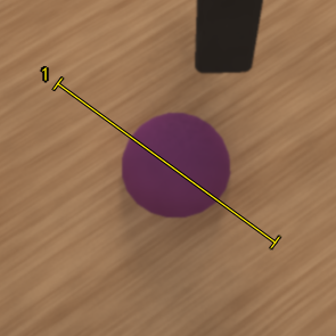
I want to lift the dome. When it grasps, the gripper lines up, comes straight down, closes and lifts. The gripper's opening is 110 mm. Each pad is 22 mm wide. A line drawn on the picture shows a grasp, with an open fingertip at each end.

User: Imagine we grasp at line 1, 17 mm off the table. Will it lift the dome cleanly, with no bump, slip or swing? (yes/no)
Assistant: no
